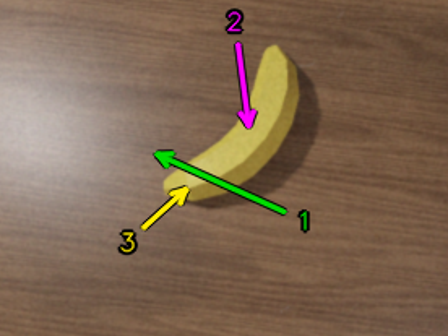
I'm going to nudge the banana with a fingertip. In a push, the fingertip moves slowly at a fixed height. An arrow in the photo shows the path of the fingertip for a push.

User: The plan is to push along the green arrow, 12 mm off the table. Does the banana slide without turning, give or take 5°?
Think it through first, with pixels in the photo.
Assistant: The push goes from (284, 211) to (157, 154).
In the photo, it goes mostly left.
The center of mass is at (247, 132).
The push's line passes below the center of mass.
Pushing left, below the center of mass, turns it clockwise.
Answer: No.
